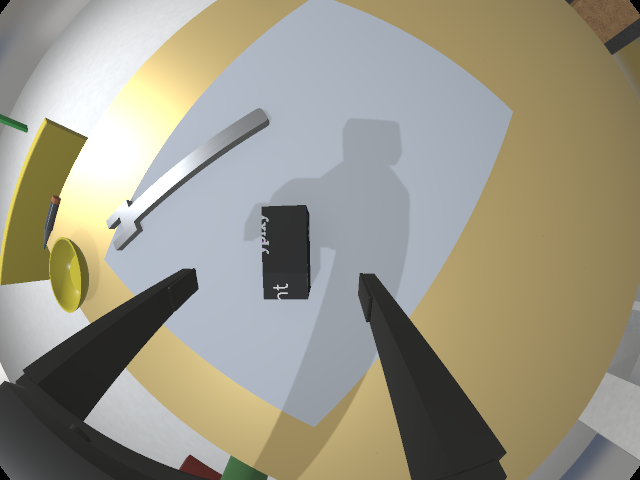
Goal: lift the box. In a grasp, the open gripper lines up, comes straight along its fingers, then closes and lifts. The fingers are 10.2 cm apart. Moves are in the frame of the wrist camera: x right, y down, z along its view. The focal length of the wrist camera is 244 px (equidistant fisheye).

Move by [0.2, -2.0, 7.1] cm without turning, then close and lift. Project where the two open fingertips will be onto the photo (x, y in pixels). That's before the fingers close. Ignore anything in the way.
[235, 245] and [348, 247]

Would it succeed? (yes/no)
yes

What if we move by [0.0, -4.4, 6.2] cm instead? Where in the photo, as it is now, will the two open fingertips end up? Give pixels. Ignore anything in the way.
[230, 218] and [347, 219]

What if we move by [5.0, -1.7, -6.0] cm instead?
[238, 262] and [497, 261]
